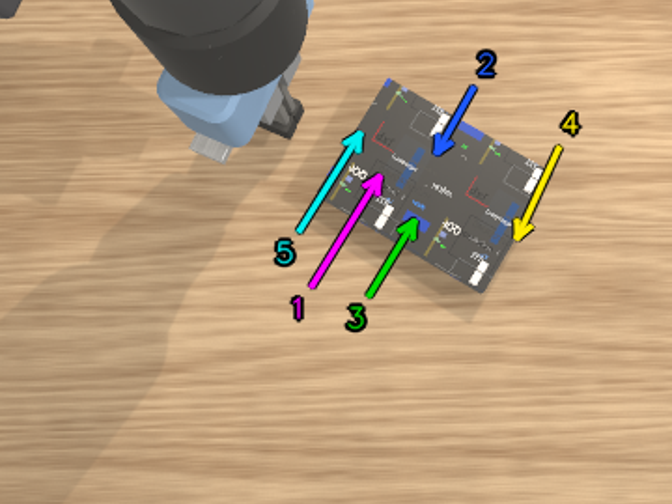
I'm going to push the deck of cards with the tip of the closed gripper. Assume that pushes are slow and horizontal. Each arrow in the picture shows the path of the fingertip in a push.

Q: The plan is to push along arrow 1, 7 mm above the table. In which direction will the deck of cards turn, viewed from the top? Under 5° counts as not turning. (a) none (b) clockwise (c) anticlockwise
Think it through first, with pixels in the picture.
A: The push goes from (312, 285) to (379, 177).
In the picture, it goes mostly up.
The center of mass is at (434, 186).
The push's line passes left of the center of mass.
Pushing up, left of the center of mass, turns it clockwise.
Answer: b
